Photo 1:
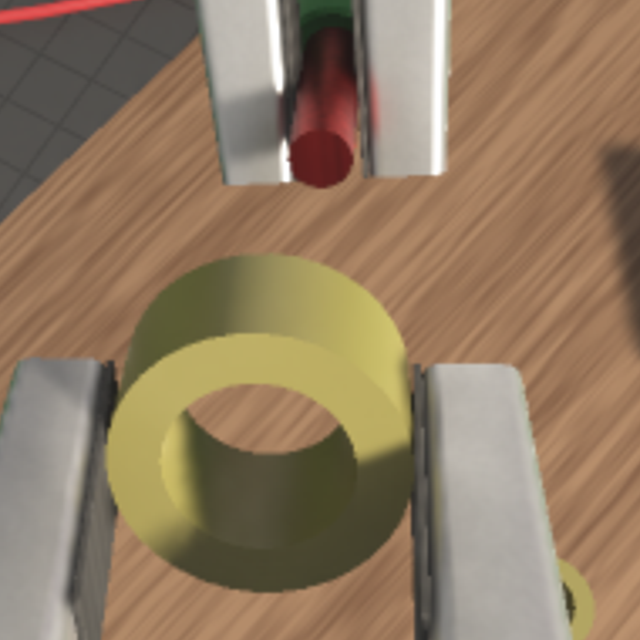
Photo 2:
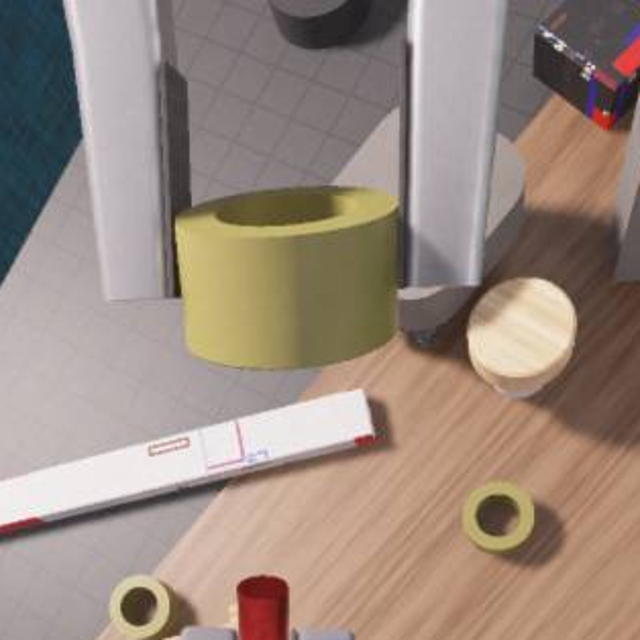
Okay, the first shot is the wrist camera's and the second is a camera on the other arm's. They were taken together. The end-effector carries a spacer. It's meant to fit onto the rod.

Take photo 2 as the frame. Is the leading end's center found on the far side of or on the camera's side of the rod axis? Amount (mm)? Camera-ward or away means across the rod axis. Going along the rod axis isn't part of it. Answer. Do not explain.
Far side, 5.1 mm
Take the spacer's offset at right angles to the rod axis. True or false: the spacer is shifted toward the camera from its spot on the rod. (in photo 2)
False
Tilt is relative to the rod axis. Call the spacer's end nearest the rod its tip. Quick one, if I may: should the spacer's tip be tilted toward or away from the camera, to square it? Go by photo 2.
Toward
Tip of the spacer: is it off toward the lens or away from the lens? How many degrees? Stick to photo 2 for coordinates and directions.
Away from the lens, 3°
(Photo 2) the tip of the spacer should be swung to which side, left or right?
left
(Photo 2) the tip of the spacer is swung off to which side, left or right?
right
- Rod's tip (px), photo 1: [320, 159]
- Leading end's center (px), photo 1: [266, 377]
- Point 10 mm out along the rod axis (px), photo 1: [313, 209]
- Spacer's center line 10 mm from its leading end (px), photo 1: [260, 443]
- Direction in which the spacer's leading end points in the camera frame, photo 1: [0.15, -0.44, 0.89]
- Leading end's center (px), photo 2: [291, 334]
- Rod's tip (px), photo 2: [262, 587]
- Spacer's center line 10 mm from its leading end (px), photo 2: [286, 242]
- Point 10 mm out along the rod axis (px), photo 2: [261, 510]
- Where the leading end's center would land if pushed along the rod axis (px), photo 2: [291, 567]
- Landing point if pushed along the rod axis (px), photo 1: [290, 210]
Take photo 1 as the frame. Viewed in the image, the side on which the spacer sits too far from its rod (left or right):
Left
